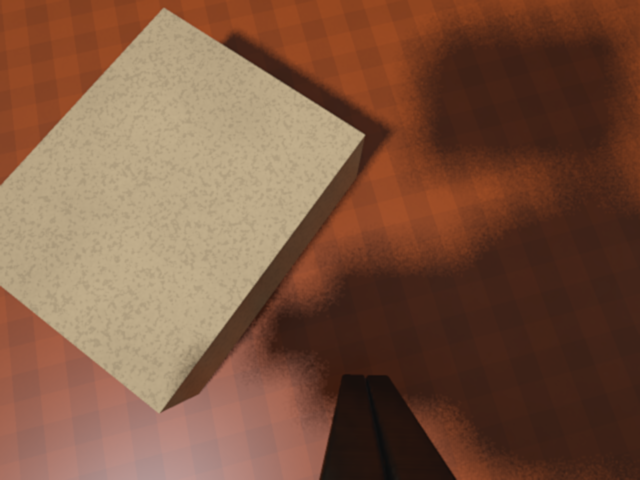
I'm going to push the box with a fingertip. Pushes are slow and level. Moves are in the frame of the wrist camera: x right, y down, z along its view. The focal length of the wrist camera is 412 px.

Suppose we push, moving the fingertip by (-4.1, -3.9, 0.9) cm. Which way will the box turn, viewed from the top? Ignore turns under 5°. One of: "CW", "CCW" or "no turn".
no turn
